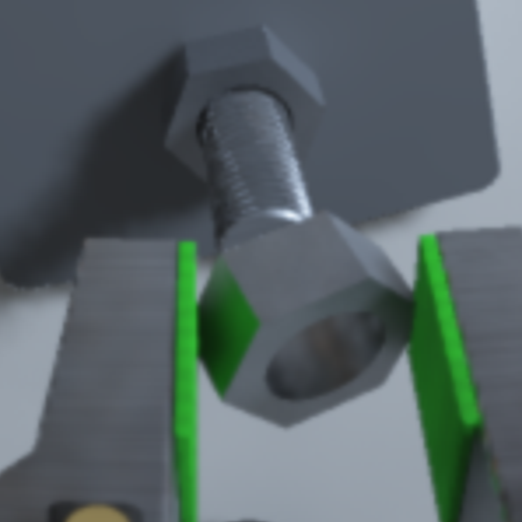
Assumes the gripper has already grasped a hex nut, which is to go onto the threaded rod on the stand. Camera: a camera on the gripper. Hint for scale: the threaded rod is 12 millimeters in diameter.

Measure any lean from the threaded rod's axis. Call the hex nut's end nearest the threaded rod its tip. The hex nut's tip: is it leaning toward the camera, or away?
toward

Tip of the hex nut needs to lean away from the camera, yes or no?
Yes

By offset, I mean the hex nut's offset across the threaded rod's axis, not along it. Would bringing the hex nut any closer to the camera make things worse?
Yes

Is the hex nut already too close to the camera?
Yes

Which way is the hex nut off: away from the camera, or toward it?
toward

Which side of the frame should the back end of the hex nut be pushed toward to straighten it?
Left
